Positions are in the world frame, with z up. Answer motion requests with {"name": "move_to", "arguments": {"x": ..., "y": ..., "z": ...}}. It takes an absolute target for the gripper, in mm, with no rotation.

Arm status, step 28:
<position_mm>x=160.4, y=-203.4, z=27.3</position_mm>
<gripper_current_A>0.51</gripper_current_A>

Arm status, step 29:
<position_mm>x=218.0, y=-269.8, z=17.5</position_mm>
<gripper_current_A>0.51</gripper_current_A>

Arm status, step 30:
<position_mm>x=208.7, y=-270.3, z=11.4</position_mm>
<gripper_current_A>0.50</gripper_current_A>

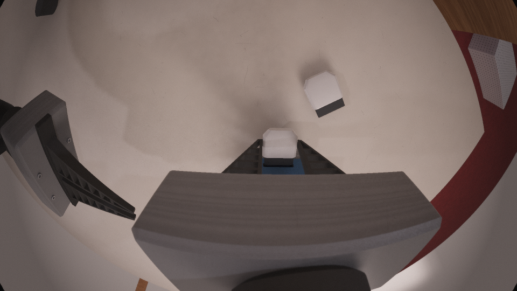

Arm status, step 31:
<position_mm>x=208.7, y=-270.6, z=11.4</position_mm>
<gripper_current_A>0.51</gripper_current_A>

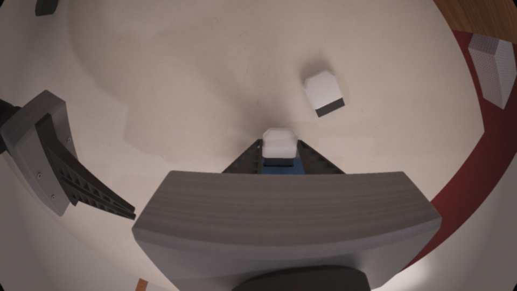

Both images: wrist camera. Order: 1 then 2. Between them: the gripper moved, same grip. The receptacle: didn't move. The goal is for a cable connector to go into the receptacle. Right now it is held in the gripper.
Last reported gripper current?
0.51 A
